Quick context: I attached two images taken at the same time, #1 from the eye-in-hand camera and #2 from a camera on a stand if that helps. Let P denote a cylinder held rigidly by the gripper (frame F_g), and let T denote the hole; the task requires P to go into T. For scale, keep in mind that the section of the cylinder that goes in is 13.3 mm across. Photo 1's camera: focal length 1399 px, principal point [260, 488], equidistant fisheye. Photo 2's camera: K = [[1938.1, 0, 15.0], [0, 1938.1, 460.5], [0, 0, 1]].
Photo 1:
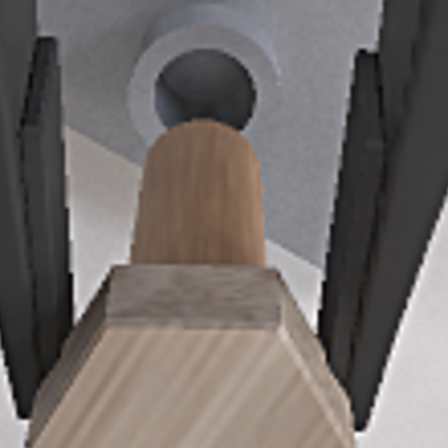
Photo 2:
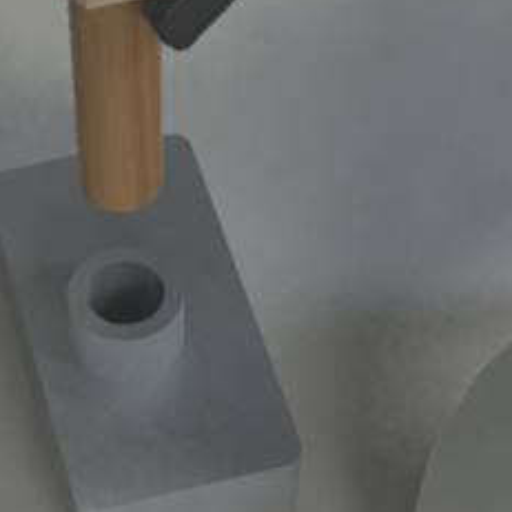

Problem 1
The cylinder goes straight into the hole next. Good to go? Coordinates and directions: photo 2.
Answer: Yes. It's lined up and straight, so slide it straight in.
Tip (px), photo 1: [201, 176]
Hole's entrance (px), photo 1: [204, 97]
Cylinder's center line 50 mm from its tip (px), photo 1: [192, 389]
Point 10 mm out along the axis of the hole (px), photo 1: [203, 120]
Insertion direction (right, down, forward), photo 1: [-0.02, -0.55, 0.84]
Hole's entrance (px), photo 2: [125, 293]
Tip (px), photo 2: [121, 179]
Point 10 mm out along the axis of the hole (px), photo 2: [124, 257]
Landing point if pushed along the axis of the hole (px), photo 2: [125, 293]
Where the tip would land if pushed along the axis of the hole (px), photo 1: [205, 97]
